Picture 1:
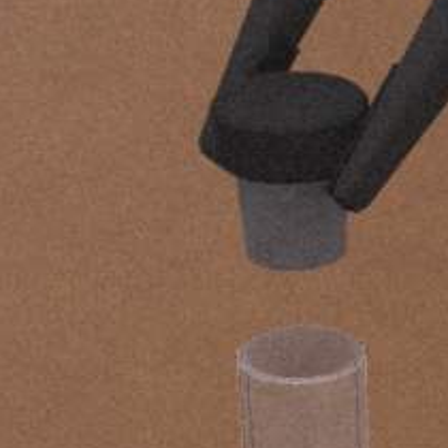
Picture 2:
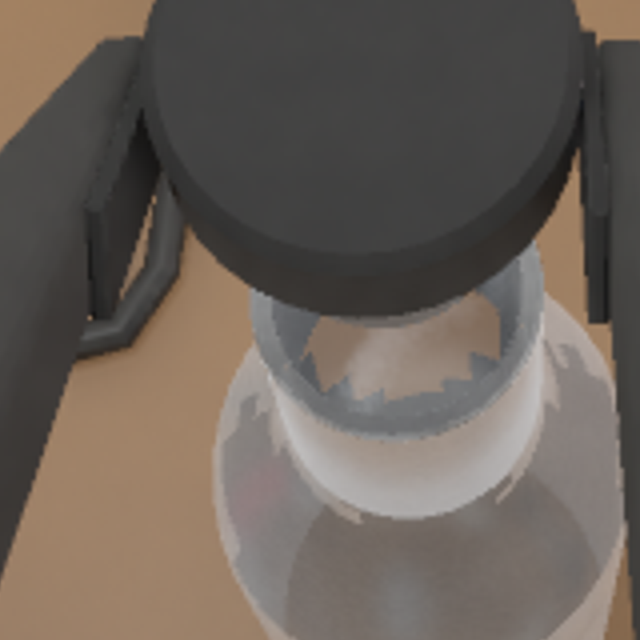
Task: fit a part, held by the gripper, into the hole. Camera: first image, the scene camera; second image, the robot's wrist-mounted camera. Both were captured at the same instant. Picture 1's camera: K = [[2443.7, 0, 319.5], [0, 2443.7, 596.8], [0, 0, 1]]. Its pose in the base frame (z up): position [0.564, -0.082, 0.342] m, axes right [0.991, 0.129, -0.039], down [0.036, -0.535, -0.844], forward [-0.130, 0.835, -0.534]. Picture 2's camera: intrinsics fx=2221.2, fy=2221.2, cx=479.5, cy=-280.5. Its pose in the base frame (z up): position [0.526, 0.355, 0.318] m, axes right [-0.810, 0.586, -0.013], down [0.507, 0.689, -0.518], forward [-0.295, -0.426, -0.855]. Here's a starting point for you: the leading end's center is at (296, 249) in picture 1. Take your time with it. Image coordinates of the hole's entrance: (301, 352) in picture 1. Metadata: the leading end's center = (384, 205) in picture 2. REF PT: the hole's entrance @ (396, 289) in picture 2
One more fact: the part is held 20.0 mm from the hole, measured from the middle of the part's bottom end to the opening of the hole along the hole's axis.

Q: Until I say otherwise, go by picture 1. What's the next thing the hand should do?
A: It's lined up and straight, so push it straight in.
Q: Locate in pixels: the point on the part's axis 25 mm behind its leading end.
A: (289, 114)
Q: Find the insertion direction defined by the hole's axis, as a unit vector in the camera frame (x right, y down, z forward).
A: [0.04, 0.84, 0.53]
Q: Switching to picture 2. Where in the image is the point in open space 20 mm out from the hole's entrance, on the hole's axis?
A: (384, 205)
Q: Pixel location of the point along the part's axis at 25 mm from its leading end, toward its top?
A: (364, 70)
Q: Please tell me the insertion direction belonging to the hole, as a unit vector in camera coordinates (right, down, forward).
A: [0.01, 0.52, 0.86]
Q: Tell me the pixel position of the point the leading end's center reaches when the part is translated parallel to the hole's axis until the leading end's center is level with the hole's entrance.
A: (396, 289)
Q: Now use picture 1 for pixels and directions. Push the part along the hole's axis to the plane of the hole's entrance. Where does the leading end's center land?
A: (301, 352)
